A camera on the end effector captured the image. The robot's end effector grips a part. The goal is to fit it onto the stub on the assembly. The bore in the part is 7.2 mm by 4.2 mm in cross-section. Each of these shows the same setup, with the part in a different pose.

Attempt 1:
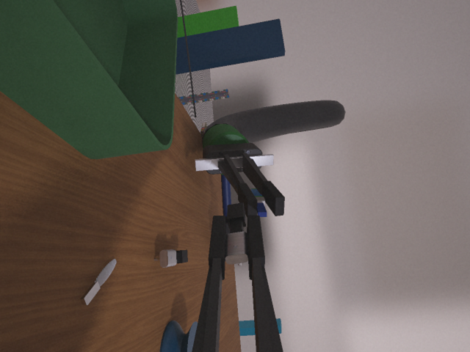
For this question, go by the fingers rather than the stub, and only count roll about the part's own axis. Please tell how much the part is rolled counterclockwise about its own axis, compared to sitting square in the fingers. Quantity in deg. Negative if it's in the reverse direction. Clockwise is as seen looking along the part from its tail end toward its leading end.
10

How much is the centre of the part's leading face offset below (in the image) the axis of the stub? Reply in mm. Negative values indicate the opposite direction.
-5.7

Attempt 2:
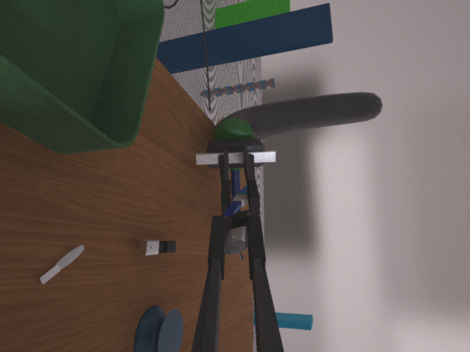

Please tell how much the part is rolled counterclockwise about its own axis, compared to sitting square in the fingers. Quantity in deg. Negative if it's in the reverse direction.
18

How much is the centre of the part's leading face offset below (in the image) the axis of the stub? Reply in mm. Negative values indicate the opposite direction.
0.9

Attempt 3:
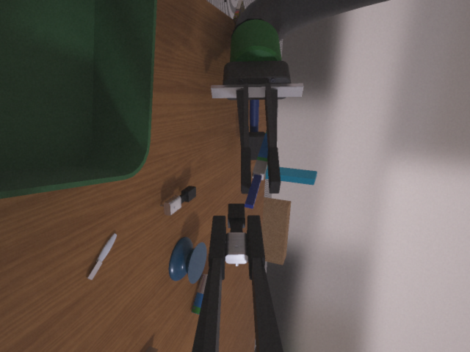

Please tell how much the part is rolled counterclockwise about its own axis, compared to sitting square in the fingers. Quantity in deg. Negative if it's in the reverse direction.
0

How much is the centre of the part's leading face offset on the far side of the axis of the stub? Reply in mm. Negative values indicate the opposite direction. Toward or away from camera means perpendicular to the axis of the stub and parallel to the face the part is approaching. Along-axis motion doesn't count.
-3.0

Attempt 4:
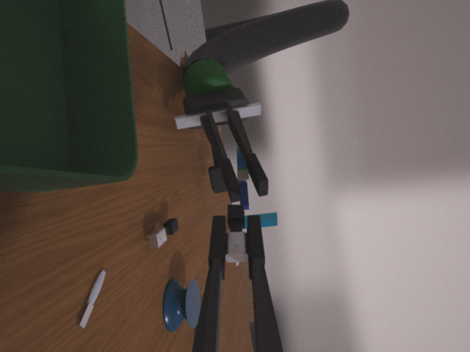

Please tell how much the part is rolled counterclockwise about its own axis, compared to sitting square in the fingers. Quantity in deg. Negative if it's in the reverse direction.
0

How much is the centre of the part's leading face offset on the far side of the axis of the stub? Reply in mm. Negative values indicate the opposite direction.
0.1

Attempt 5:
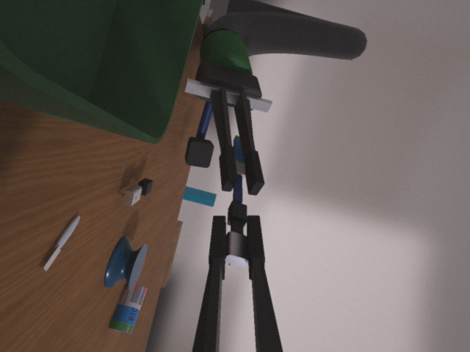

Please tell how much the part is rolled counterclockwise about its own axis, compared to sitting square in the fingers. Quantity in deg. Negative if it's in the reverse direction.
-22

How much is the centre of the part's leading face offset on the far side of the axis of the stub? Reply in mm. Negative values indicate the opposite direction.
0.1

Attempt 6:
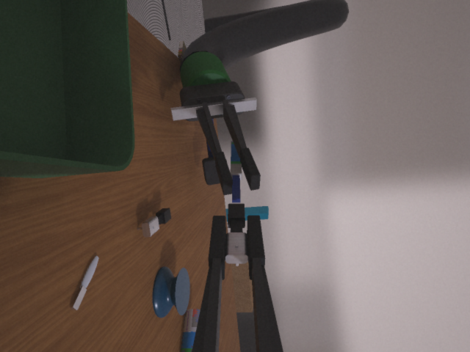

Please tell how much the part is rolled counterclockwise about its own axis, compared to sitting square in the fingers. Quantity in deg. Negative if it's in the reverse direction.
0

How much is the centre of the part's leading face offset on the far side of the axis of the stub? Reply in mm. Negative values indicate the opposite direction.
0.0

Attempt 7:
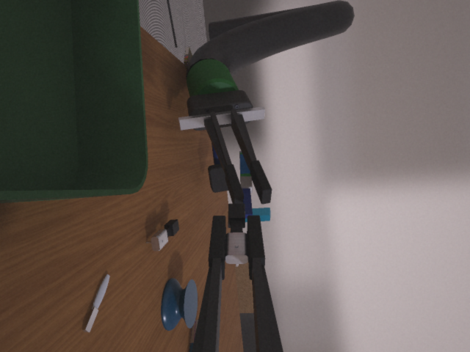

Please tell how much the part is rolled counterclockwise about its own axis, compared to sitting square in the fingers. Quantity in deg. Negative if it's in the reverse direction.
0

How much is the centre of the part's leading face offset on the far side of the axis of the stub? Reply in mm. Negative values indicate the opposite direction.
-9.2

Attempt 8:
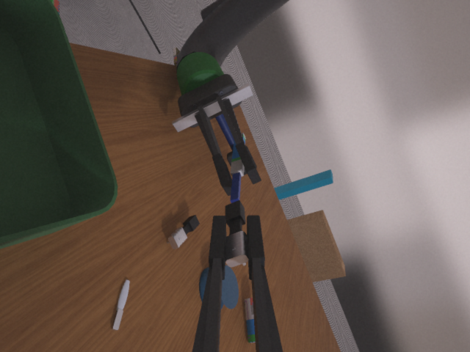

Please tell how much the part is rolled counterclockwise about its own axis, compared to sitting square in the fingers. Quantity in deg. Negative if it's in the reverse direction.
26

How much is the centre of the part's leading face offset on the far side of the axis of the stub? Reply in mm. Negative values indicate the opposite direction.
-4.6
